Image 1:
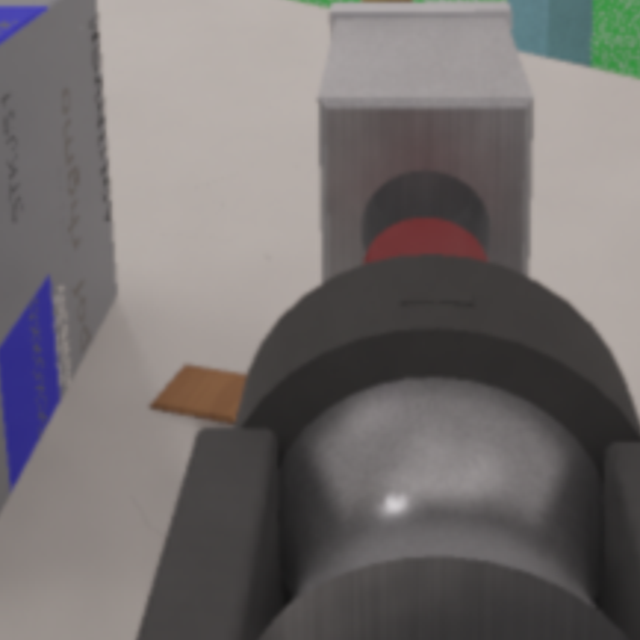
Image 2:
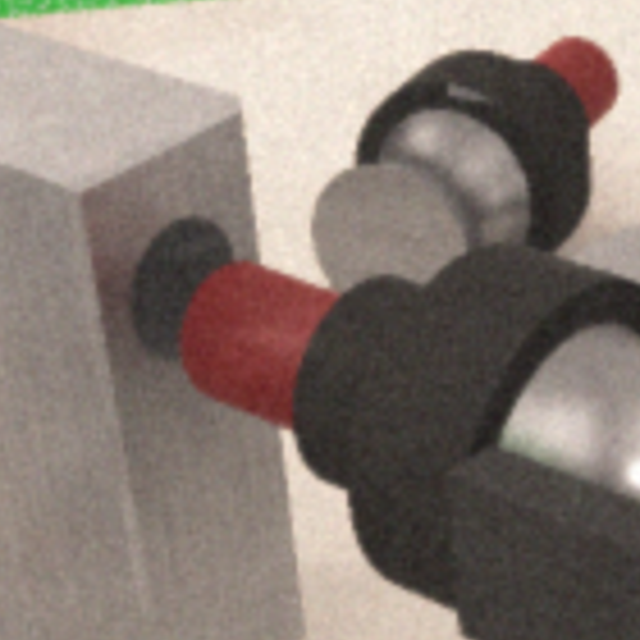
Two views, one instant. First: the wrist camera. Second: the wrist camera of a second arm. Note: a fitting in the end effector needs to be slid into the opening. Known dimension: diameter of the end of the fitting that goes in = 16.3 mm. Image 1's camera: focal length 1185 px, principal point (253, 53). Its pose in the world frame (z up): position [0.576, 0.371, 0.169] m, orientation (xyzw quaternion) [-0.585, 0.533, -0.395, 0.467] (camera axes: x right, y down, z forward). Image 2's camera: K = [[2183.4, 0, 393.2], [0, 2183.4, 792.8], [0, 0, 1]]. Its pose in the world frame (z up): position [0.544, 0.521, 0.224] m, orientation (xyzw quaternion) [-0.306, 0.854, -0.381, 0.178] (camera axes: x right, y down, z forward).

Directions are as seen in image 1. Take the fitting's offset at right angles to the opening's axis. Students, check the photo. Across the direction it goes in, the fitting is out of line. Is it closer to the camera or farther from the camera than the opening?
Farther
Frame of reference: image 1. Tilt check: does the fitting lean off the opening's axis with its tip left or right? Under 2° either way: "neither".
neither
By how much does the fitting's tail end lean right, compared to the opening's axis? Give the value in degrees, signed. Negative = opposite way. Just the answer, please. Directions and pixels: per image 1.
0
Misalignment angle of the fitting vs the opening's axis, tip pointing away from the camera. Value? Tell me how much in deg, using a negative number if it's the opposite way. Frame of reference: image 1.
0
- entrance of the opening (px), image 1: (425, 231)
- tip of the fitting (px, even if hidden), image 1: (425, 274)
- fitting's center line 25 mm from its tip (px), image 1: (430, 376)
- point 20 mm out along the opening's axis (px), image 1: (428, 299)
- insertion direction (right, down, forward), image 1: [0.12, -0.25, 0.96]
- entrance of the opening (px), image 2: (183, 289)
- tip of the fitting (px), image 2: (228, 329)
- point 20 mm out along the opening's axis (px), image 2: (308, 336)
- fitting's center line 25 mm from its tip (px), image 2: (389, 391)
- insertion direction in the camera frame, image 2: [-0.75, -0.39, 0.54]
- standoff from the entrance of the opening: 6.9 mm
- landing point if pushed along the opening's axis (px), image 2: (186, 313)
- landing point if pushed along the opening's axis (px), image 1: (424, 252)
